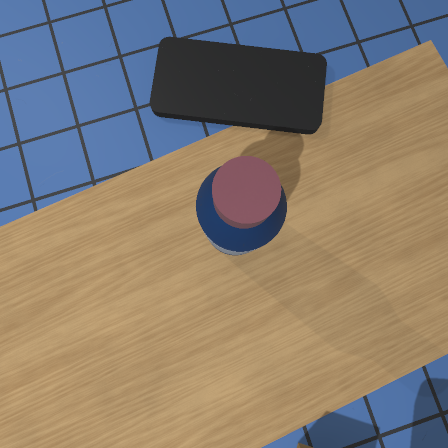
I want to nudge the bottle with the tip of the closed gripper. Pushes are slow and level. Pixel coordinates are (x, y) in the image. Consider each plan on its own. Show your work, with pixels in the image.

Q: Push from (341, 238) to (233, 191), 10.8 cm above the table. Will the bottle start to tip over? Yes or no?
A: Center of mass: (238, 214)
The push is 10.8 cm up, and the edge of the base is 2.3 cm past the center of mass.
Tipping takes table friction over about 0.2, and most tables have more.
Answer: Yes

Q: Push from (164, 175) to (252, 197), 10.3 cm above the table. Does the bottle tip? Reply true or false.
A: Center of mass: (238, 214)
The push is 10.3 cm up, and the edge of the base is 2.3 cm past the center of mass.
Tipping takes table friction over about 0.2, and most tables have more.
Answer: true
